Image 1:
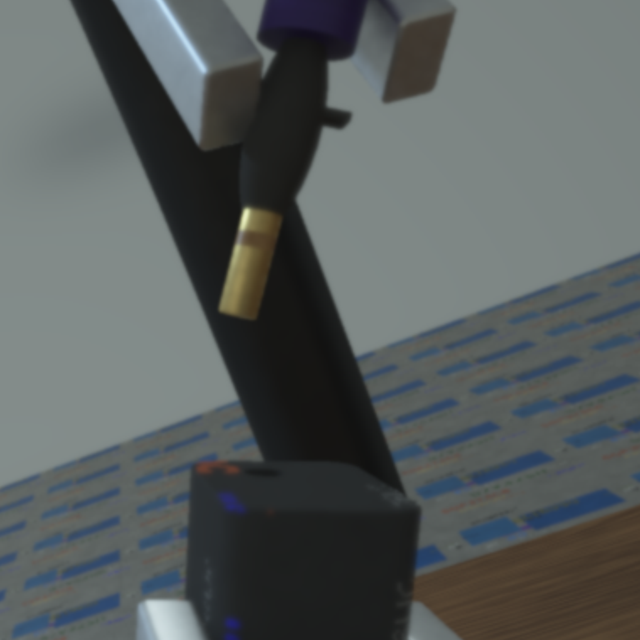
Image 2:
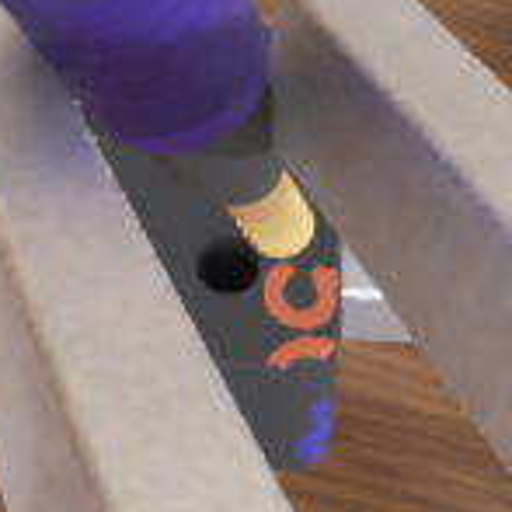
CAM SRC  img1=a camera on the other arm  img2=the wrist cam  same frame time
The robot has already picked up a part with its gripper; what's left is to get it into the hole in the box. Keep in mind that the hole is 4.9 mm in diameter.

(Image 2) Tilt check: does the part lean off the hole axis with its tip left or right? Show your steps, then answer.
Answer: Tip at (280, 225)
30 mm back along its center line: (178, 72)
If it were straight, that would be at (286, 40)
The difference has a component of 107.8 px left
At about 17.5 px/mm, that's 107.8 / 17.5 = 6.2 mm
Its back end leans asin(6.2 / 30) = 12° that way, so its tip points right
So: Right

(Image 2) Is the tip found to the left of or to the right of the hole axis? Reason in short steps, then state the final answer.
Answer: Tip at (280, 225), hole at (227, 264)
Gap along the axis ≈ 19.0 mm
Pushed straight in, it lands at (277, 315)
Its miss has a component of 50.0 px right
Scale that way ≈ 13.32 px/mm
Offset = 50.0 / 13.32 = 3.8 mm
So: Right

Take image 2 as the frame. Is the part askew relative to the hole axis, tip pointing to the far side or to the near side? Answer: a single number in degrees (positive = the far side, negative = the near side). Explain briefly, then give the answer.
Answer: Tip at (280, 225)
30 mm back along its center line: (178, 72)
If it were straight, that would be at (286, 40)
The difference has a component of 30.3 px to the near side
At about 15.32 px/mm, that's 30.3 / 15.32 = 2.0 mm
Its back end leans asin(2.0 / 30) = 4° that way, so its tip points to the far side
So: +4

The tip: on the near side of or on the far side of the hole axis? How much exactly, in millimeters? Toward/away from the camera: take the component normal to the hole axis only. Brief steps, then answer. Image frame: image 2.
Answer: Image 2: tip at (280, 225), hole at (227, 264)
Image 1: tip at (237, 315), hole at (264, 472)
Let g be the gap along the axis, d the offset away from image 2's camera, and s the offset to the right in image 2
s ≈ 3.8 mm
In image 2 it looks 2.8 mm out along the axis: 0.34 g + 0.94 d - 0.03 s = 2.8
In image 1 it looks 19.2 mm out along the axis: 0.98 g - 0.18 d - 0.04 s = 19.2
Solving: g = 19.1 mm, d = -3.8 mm
So: Near side, 3.8 mm
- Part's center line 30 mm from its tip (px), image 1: (300, 63)
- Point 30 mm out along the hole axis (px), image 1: (280, 222)
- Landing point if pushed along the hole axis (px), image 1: (228, 466)
